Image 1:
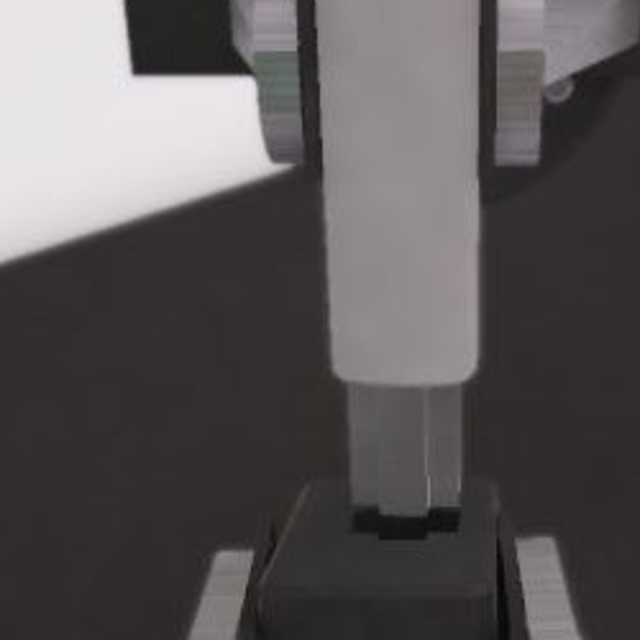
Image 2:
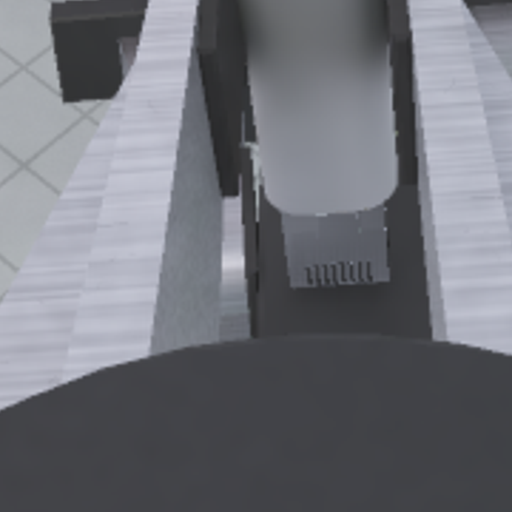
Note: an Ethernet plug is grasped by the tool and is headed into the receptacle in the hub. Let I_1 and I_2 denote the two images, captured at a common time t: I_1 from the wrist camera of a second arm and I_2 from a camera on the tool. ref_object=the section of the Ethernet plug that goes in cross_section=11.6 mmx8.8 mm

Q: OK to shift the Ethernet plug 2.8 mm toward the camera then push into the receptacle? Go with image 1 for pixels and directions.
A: No. Swing the Ethernet plug's rear end 7 degrees away from the camera, pivoting on its leading end. Then make that move, and push it straight in.

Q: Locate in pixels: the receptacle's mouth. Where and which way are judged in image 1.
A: [405, 521]

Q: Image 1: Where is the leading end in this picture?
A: [407, 494]

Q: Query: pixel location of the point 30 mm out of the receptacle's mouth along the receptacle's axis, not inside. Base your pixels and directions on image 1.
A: [394, 242]

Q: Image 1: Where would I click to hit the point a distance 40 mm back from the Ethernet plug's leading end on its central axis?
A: [400, 120]

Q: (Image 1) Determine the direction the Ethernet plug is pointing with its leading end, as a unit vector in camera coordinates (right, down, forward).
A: [0.01, 0.88, 0.47]

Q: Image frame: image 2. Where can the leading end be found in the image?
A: [339, 264]

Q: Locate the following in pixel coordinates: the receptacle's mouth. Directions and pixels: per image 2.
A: [340, 254]

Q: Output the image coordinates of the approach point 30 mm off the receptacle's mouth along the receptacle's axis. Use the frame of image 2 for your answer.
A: [330, 92]

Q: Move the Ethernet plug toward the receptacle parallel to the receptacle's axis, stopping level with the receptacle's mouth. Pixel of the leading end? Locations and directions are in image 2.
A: [340, 274]

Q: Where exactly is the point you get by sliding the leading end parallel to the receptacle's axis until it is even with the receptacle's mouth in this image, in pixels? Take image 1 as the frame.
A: [408, 513]
